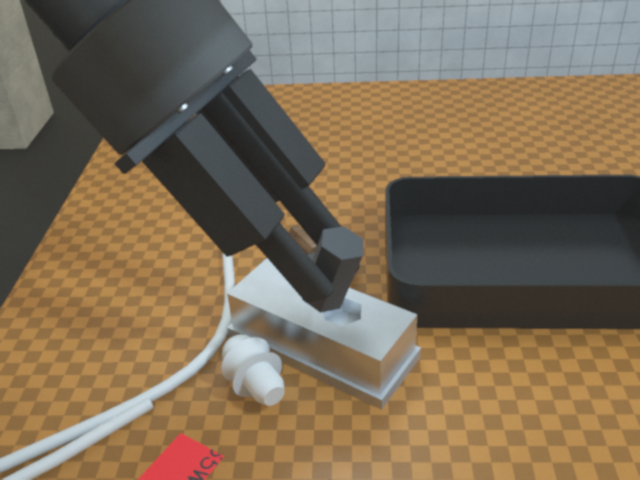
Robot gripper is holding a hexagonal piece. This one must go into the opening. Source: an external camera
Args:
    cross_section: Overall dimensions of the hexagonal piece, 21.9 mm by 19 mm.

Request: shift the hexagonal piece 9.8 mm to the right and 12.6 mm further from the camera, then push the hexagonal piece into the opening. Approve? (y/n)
No. Tilt the hexagonal piece's top 17.1° to the left and 7.7° further from the camera, pivoting on its tip. Then make that move, and guide it straight in.
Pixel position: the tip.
(321, 295)
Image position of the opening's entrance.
(342, 311)
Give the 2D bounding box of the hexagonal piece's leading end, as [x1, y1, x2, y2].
[302, 279, 341, 312]
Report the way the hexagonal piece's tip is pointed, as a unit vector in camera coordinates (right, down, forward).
[-0.25, 0.70, 0.67]
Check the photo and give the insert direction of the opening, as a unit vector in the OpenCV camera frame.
[0.05, 0.80, 0.59]
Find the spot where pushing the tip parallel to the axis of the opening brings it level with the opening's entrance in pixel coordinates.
(323, 329)
